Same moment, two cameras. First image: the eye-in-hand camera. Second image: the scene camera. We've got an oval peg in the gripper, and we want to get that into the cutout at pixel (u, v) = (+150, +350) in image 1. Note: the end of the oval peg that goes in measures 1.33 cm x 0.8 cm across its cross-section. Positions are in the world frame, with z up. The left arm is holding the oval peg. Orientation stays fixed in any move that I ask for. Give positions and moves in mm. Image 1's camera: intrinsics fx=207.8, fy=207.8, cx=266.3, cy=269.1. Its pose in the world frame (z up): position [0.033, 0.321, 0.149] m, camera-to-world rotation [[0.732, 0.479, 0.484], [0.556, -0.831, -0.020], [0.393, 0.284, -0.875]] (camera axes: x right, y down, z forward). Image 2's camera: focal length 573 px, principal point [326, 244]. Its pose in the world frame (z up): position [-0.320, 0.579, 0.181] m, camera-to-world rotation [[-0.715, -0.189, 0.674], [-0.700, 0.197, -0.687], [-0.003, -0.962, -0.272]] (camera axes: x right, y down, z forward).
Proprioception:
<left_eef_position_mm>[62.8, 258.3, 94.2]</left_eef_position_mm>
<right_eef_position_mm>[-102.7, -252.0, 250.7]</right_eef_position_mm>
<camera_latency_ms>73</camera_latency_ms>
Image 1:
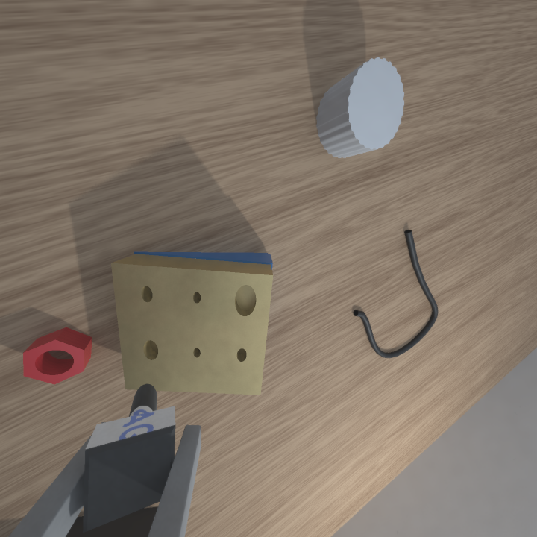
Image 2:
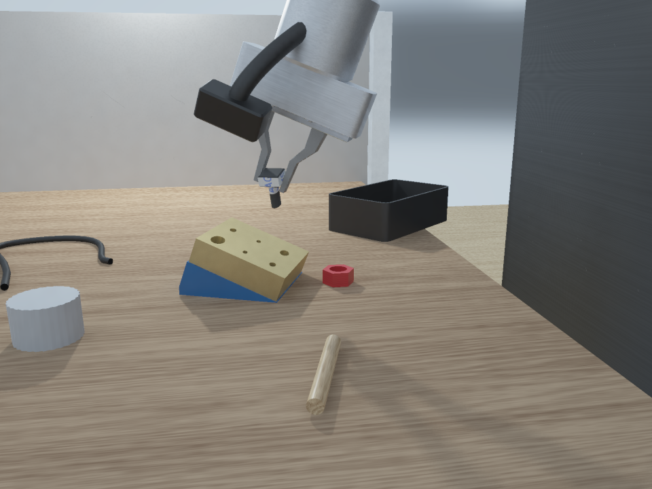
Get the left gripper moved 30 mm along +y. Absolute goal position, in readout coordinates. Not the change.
[62.8, 288.3, 94.2]

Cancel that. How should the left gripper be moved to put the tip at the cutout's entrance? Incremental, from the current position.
[3.7, -11.5, -48.0]

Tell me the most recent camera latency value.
73 ms
